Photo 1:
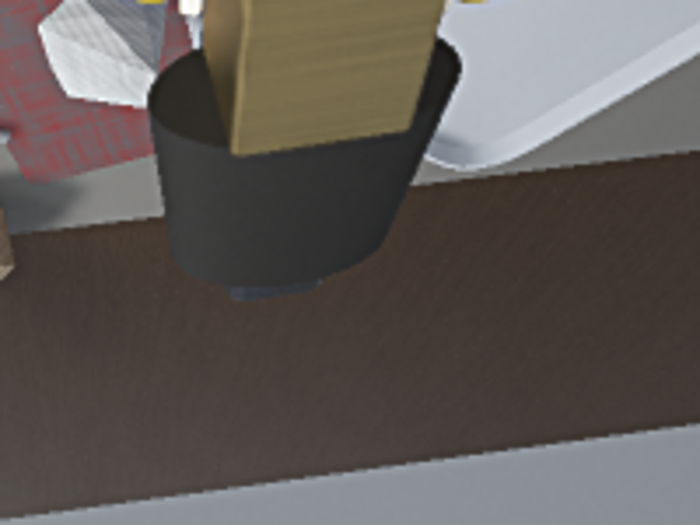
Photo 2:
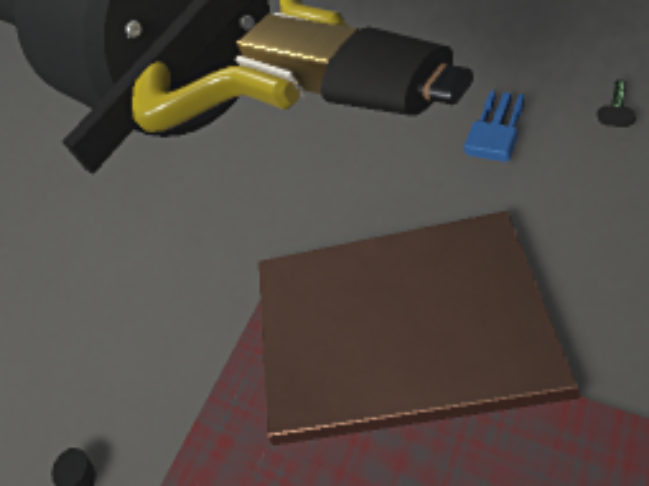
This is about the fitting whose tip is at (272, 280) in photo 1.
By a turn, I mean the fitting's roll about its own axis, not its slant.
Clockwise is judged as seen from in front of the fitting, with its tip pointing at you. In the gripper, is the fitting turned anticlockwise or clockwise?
Clockwise
